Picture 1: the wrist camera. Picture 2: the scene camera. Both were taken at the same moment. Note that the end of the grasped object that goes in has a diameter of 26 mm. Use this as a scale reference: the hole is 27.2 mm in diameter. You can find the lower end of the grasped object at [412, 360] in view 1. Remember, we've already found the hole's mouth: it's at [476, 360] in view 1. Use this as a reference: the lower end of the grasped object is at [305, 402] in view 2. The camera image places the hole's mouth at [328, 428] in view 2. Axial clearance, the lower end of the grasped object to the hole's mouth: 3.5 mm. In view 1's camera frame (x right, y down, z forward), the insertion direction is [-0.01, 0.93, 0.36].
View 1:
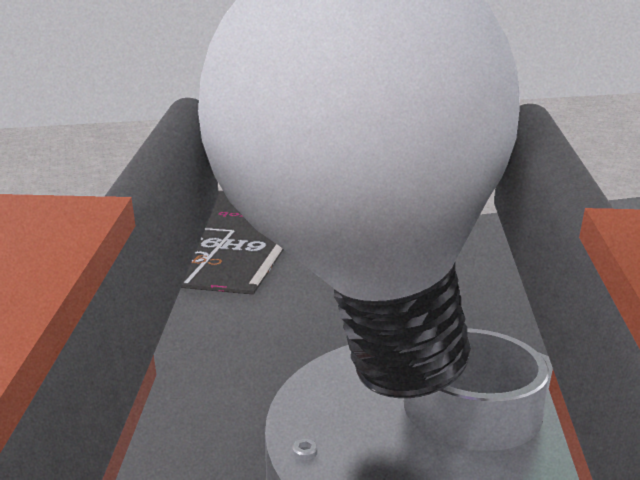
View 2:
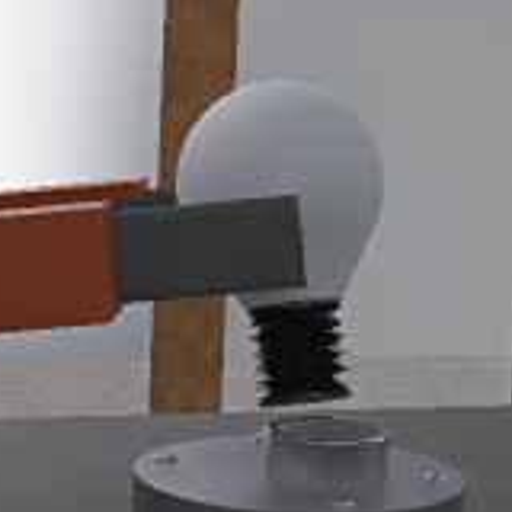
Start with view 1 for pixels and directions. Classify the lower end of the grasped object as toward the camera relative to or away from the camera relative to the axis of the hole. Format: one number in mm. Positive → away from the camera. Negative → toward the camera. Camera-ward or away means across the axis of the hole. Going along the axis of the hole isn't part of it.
-9.1

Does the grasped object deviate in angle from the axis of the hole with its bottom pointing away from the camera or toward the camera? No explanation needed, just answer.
Away

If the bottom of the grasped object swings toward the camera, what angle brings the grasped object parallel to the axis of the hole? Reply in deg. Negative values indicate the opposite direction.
12

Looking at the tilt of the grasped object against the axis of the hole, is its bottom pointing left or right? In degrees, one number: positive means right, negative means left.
12
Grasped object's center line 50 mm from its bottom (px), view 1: [367, 154]
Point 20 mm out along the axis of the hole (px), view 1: [484, 280]
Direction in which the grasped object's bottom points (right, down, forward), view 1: [0.23, 0.84, 0.49]
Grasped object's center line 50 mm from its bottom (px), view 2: [283, 216]
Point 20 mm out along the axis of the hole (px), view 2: [332, 352]
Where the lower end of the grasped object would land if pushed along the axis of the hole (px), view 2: [304, 415]
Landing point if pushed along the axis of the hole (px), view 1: [411, 374]
